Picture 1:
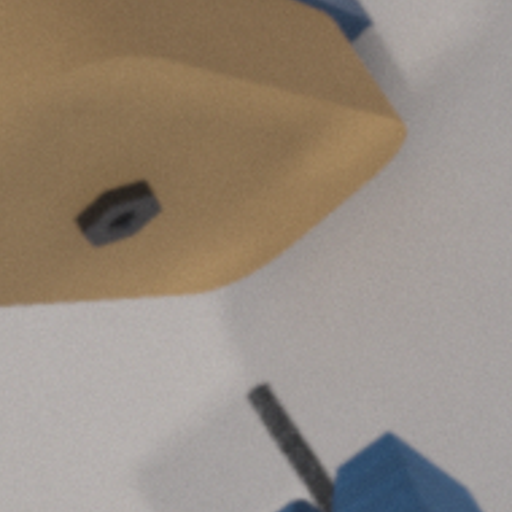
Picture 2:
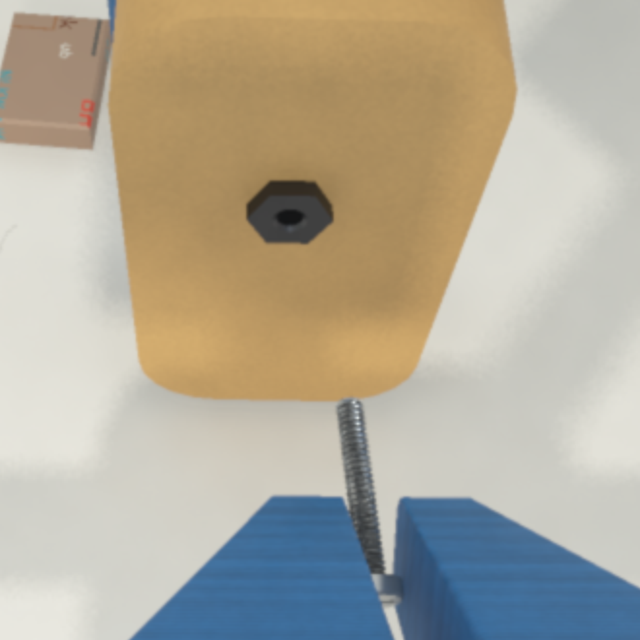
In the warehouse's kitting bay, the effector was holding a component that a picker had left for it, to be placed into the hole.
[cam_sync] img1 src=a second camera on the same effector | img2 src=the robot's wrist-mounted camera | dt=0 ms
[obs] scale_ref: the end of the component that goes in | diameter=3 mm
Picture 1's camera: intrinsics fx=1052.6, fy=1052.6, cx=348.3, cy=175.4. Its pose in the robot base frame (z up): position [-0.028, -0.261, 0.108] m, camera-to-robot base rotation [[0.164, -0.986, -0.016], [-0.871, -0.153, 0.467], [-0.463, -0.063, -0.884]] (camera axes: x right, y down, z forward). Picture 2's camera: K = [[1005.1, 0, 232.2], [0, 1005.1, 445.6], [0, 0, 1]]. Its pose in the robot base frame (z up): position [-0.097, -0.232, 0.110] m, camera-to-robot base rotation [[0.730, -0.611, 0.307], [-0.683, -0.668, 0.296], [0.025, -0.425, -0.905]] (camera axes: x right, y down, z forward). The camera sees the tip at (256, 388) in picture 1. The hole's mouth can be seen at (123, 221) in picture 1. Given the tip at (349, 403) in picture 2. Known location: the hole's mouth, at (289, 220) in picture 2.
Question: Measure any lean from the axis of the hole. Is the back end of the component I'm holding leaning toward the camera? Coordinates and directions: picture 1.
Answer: Yes.

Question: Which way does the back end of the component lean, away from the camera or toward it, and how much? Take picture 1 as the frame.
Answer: Toward the camera, 2 degrees.

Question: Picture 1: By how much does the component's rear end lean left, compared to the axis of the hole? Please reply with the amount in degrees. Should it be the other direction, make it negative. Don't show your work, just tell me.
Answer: -4

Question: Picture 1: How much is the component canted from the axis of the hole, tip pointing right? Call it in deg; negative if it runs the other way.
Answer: -4

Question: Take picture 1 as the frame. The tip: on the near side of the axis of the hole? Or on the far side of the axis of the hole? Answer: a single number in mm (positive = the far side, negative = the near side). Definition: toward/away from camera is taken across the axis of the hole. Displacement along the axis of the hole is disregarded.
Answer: -5.0

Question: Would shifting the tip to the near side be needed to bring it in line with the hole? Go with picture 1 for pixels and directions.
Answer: No

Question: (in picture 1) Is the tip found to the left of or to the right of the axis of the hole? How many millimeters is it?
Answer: 3.5 mm right

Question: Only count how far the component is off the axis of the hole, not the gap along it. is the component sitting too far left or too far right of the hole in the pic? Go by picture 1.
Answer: too far right
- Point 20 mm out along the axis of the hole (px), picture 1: (207, 371)
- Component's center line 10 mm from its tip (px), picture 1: (310, 471)
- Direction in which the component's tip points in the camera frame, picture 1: [-0.57, -0.74, 0.35]
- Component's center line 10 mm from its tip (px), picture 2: (360, 490)
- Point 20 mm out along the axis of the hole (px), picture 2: (292, 368)
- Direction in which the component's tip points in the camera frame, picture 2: [-0.07, -0.90, 0.42]
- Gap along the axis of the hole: 25.4 mm
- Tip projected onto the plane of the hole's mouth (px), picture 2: (340, 208)
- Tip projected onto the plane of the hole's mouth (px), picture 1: (143, 190)
